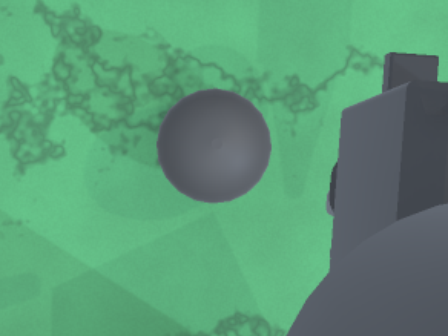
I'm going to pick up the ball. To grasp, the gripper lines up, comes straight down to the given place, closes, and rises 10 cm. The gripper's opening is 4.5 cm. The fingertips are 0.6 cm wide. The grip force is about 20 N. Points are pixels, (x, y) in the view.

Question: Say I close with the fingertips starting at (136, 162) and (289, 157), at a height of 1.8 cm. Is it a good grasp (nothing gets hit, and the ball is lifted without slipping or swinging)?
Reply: Yes.
